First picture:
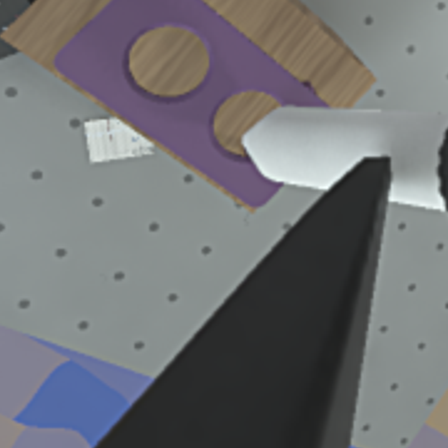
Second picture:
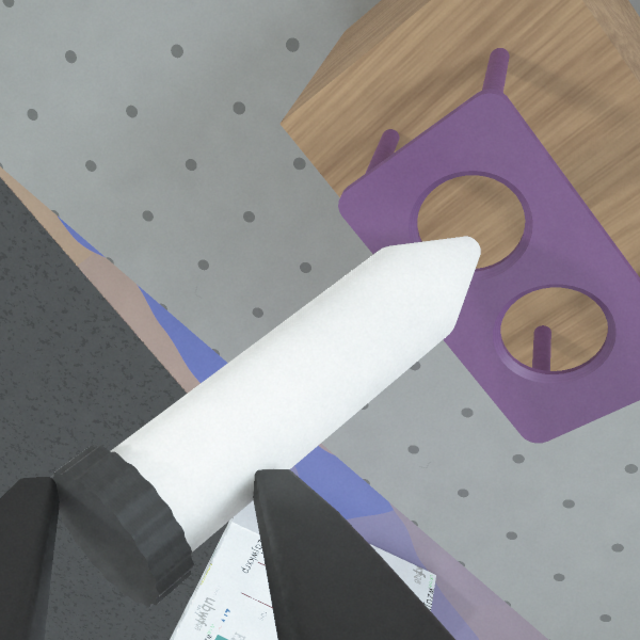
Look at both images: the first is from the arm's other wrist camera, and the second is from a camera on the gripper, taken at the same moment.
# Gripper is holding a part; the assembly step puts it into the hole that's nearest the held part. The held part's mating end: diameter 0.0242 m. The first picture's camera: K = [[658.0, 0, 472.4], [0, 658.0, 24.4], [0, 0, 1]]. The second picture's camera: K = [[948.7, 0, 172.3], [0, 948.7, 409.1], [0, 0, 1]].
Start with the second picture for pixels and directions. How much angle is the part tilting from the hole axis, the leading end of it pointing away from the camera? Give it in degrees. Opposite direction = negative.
-12.2

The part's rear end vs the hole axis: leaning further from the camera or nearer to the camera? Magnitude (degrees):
12.2° further

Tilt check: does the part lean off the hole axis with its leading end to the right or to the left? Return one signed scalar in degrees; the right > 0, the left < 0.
28.6

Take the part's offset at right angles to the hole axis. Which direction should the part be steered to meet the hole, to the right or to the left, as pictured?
It should be steered to the left.

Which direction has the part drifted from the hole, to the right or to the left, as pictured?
It has drifted to the right.

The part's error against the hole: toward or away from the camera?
Toward

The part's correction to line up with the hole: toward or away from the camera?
Away
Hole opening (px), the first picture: x=250, y=125
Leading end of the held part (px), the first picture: x=250, y=139
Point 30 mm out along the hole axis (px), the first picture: x=256, y=156
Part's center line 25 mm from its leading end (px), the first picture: x=292, y=144
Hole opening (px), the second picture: x=469, y=227
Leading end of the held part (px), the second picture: x=469, y=248
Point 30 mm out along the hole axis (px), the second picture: x=458, y=285
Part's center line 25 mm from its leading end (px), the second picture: x=401, y=301
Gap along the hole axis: 12.4 mm
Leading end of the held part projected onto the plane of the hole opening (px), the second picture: x=473, y=225
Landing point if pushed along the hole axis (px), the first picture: x=248, y=127
